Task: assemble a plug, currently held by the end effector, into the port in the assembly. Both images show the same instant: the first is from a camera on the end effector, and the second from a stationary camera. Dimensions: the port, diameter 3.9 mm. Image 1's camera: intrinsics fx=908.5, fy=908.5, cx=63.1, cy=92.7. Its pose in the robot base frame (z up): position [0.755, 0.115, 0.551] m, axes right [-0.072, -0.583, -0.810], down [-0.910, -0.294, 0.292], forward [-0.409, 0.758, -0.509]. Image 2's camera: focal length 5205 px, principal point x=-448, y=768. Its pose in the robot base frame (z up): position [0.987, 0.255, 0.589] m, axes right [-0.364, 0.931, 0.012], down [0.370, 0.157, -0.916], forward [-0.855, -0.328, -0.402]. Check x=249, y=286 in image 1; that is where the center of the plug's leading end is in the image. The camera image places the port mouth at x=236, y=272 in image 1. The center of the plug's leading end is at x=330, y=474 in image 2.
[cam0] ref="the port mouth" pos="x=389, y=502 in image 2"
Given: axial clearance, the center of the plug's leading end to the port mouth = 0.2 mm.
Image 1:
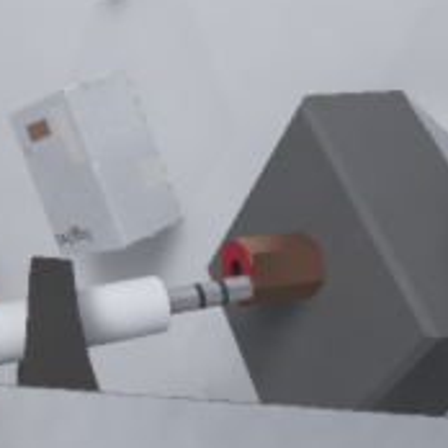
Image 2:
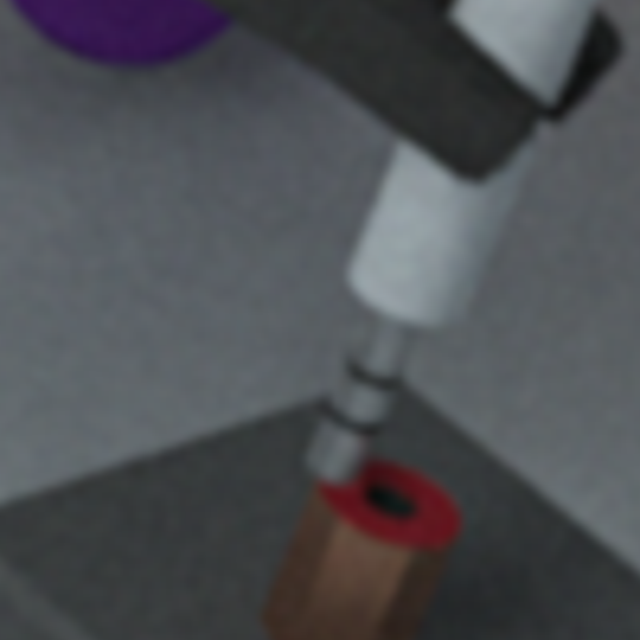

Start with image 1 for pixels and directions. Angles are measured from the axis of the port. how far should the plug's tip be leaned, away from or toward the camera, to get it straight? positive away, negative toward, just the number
+2°

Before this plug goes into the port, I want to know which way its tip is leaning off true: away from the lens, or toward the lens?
Toward the lens

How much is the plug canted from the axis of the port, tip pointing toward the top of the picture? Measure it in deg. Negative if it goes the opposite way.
+3

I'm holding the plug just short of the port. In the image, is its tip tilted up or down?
Up

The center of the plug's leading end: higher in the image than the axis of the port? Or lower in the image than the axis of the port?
Lower

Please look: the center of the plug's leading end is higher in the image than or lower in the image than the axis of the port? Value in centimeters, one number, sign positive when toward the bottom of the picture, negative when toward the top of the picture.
+0.22

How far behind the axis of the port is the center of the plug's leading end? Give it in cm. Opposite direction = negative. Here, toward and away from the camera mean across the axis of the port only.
-0.36

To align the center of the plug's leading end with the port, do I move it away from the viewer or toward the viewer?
Away
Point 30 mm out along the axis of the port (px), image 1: x=39, y=295
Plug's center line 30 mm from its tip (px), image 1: x=46, y=325
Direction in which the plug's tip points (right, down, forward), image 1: [0.95, -0.11, 0.29]
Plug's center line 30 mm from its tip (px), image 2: x=497, y=71
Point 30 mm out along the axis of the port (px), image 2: x=557, y=113
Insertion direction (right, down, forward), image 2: [-0.24, 0.76, 0.61]
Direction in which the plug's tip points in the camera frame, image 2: [-0.26, 0.79, 0.56]
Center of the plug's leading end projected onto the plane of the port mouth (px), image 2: x=329, y=477
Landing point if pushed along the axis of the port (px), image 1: x=251, y=286

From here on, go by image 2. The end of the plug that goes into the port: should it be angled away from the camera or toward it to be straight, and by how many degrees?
Away from the camera, 4°

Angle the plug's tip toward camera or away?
away
